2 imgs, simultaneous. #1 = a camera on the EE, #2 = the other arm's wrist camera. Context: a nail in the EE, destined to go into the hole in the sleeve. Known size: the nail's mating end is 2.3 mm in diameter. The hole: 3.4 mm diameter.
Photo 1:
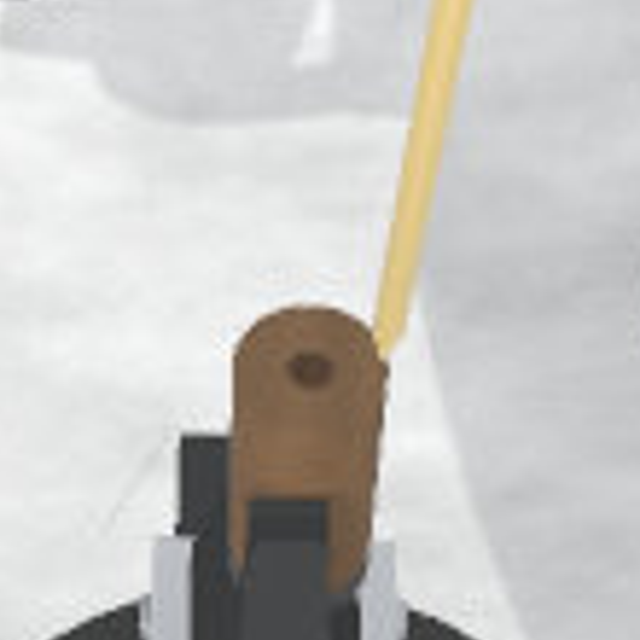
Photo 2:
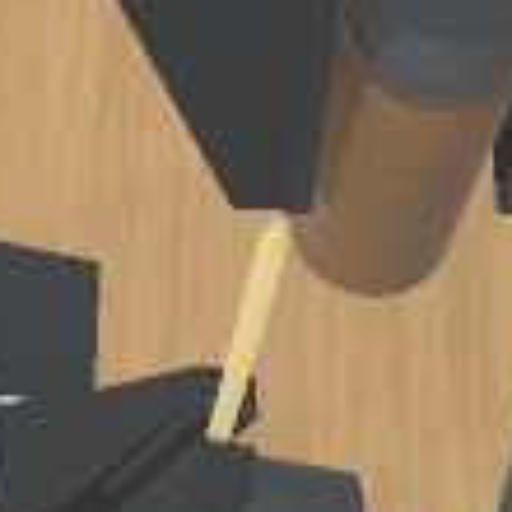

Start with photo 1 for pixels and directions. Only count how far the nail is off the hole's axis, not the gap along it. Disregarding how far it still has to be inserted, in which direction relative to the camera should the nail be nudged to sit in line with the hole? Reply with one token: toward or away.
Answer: away
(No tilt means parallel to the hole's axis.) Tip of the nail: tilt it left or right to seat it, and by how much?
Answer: Right by 3°
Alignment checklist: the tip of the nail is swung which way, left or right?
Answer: left
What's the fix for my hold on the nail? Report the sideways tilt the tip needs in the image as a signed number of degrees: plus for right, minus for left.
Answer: 3°
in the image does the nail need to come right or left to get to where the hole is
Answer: left
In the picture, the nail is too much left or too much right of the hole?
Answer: Too much right
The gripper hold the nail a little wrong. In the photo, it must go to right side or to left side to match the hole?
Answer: Left side
